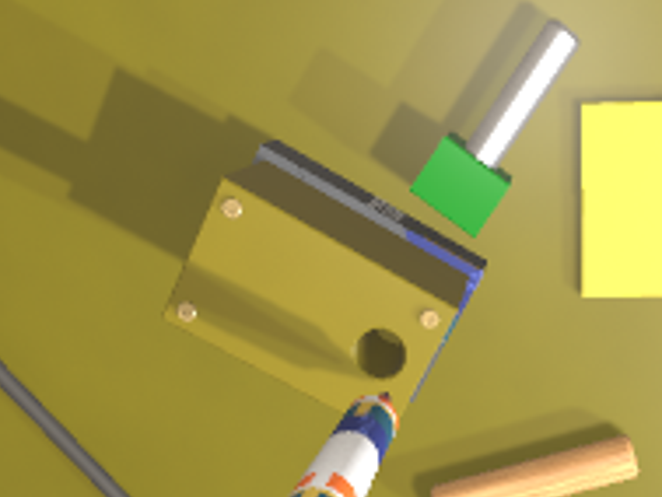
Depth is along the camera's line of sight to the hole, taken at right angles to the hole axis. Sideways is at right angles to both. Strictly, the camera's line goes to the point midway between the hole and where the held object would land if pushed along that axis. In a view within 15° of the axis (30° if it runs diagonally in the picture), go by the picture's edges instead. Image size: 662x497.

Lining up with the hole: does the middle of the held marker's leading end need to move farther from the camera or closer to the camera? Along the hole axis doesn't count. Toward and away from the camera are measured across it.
Closer
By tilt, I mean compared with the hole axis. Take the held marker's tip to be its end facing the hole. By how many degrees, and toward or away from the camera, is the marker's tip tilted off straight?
2 degrees, away from the camera.
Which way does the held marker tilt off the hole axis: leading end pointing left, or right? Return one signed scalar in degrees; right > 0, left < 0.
1
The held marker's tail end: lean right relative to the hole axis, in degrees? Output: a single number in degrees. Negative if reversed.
-1
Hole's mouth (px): (379, 354)
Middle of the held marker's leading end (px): (386, 394)
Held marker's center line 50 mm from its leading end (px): (353, 453)
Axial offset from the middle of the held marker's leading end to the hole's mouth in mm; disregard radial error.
Unclear from this far: probably 0 to 30 mm. A closer look would settle it.
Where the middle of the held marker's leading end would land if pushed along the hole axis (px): (390, 387)
